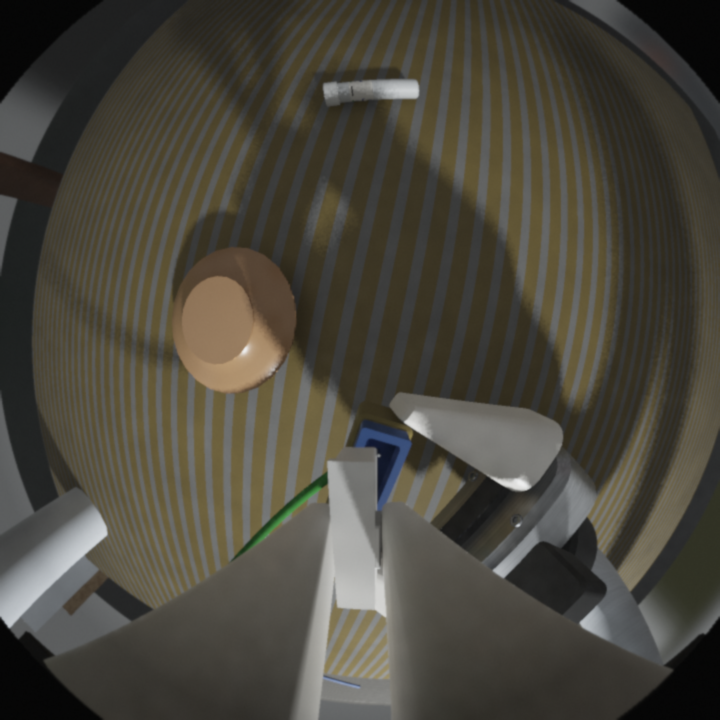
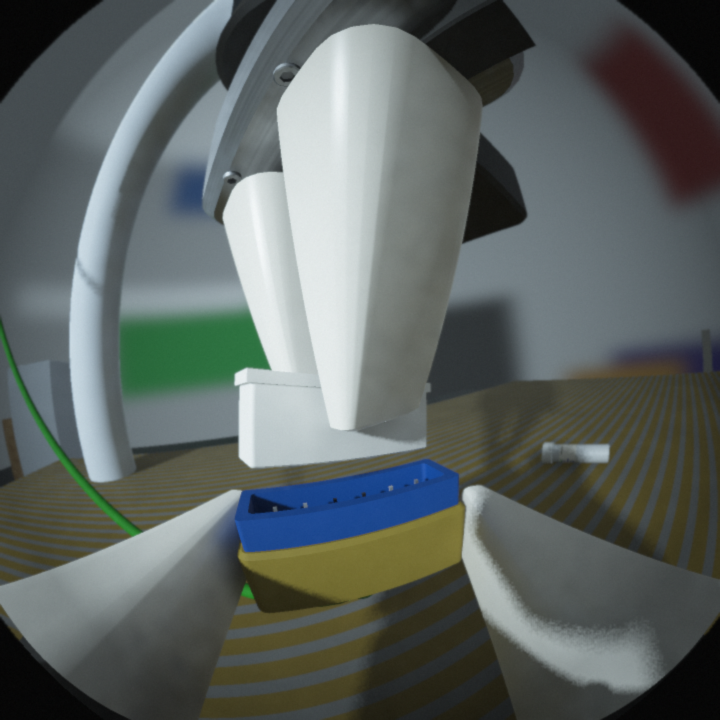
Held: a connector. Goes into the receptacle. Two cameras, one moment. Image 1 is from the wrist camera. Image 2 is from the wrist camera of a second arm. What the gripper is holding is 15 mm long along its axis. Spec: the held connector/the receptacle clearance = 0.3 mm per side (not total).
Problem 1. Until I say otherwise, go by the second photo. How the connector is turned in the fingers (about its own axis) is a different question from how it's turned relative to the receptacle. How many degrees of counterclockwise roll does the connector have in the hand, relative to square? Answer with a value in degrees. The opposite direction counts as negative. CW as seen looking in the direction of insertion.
-1
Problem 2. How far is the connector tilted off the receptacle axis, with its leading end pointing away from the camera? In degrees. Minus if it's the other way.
-8
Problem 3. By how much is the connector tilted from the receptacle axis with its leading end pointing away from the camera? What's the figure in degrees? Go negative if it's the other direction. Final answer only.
-8
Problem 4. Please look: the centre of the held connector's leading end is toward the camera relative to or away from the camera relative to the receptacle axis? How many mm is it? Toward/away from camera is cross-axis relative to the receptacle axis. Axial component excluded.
0.1 mm toward
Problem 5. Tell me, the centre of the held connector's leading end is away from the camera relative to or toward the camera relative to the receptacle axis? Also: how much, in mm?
0.1 mm toward
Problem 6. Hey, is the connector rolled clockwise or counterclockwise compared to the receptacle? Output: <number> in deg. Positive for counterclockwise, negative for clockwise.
20
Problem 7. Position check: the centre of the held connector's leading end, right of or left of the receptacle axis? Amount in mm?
0.1 mm right
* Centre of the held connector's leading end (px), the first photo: (360, 517)
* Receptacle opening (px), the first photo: (361, 502)
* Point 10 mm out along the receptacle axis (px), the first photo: (359, 523)
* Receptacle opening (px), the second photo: (348, 489)
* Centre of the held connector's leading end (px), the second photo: (345, 456)
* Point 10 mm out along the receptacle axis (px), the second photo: (343, 442)
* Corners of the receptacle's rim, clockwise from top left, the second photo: (250, 493), (424, 462), (446, 474), (247, 514)
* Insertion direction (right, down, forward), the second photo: [0.09, 1.00, -0.02]
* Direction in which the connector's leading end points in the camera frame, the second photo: [0.00, 0.98, -0.17]
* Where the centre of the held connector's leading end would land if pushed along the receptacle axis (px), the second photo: (349, 489)
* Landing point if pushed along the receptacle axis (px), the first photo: (361, 501)
